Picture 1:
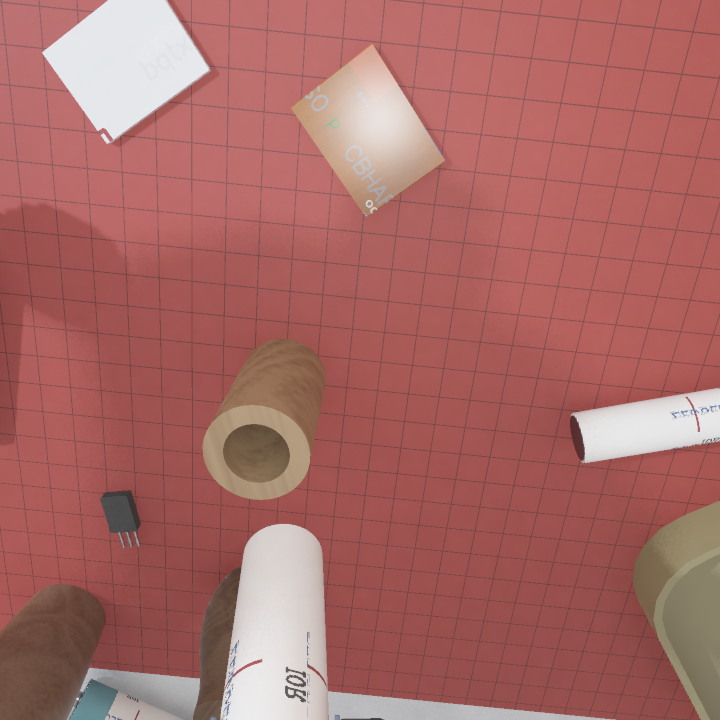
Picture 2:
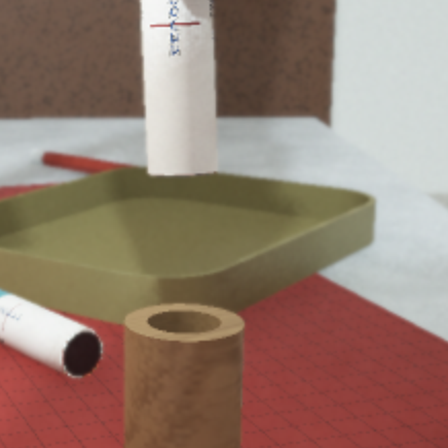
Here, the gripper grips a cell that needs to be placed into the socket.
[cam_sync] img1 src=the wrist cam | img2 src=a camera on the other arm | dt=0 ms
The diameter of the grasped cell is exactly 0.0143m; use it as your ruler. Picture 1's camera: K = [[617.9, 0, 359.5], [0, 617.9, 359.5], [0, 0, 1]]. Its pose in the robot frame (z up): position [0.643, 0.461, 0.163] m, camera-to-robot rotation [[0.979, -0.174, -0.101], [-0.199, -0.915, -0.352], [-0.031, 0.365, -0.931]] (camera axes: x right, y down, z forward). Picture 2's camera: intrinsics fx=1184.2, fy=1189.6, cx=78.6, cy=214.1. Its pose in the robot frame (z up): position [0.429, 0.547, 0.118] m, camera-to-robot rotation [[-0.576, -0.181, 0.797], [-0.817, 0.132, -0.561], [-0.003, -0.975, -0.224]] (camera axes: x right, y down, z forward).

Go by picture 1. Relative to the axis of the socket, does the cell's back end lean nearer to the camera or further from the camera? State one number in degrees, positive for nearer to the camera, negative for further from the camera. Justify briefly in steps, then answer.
If it were straight, the cell would be seen about 40° from end-on
It's seen about 39° from end-on
Its back end leans 40 - 39 = 1° nearer to the camera, so its tip points further from the camera
Final answer: +1

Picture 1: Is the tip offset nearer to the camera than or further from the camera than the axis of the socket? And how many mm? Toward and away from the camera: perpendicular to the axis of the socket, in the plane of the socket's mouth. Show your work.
Picture 1: tip at [283, 555], socket at [256, 453]
Picture 2: tip at [183, 173], socket at [184, 321]
Let g be the gap along the axis, d the offset away from picture 1's camera, and s the offset to the right in picture 1
s ≈ 10.9 mm
In picture 1 it looks 15.6 mm out along the axis: 0.53 g + 0.85 d - 0.06 s = 15.6
In picture 2 it looks 30.2 mm out along the axis: 0.95 g + 0.06 d + 0.3 s = 30.2
Solving: g = 28.3 mm, d = 1.5 mm
Final answer: further, 1.5 mm

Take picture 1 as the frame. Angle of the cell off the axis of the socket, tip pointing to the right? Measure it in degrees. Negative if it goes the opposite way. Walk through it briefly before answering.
Tip at [283, 555]
30 mm back along its center line: [275, 698]
If it were straight, that would be at [251, 699]
The difference has a component of 23.4 px to the right
At about 7.25 px/mm, that's 23.4 / 7.25 = 3.2 mm
Its back end leans asin(3.2 / 30) = 6° that way, so its tip points to the left
Final answer: -6
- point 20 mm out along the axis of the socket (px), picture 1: [237, 506]
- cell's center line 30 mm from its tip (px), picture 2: [177, 25]
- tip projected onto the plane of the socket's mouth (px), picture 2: [180, 305]
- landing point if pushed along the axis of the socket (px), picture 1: [301, 472]
